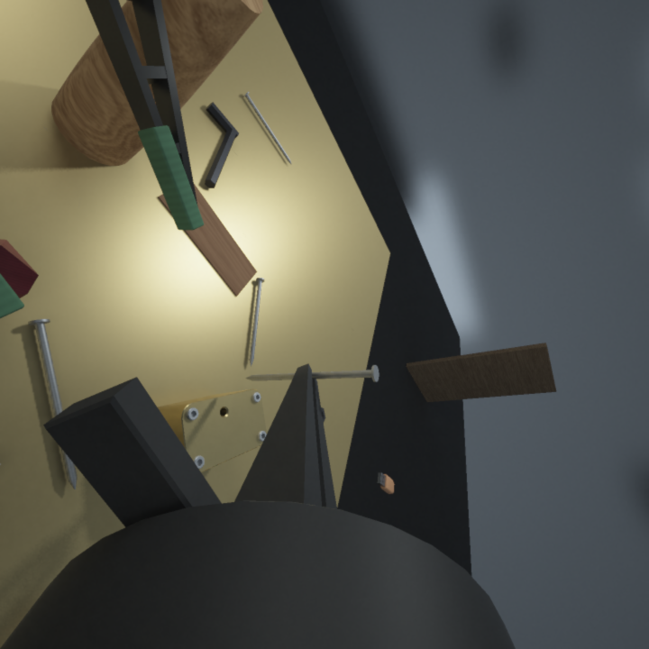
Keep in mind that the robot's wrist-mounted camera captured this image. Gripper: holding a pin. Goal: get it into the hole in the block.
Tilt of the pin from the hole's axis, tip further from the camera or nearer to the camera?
nearer
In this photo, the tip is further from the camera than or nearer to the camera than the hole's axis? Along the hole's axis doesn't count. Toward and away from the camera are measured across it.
further
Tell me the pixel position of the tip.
[245, 378]
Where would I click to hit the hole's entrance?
[224, 411]
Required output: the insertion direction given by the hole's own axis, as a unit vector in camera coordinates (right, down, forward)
[-0.83, 0.21, 0.52]
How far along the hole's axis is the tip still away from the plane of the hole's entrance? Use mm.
13 mm
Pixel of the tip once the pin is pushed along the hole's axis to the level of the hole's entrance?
[230, 380]
